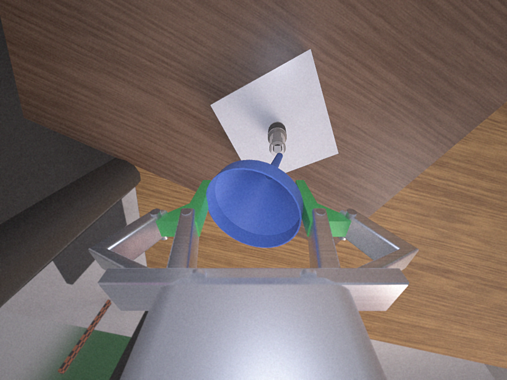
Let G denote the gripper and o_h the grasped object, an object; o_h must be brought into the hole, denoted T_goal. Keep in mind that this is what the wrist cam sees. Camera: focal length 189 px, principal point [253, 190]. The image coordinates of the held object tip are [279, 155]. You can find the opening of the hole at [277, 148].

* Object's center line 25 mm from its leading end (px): [273, 168]
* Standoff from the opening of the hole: 12 mm
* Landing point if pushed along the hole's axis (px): [279, 150]
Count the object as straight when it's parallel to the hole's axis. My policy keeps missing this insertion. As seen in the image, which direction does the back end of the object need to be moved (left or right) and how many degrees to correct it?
Right, 13 degrees
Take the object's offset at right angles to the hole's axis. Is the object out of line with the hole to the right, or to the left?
right
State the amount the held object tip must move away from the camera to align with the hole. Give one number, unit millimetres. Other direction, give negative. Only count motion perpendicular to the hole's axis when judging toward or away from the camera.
-2
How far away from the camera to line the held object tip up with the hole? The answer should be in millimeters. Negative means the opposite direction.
-2
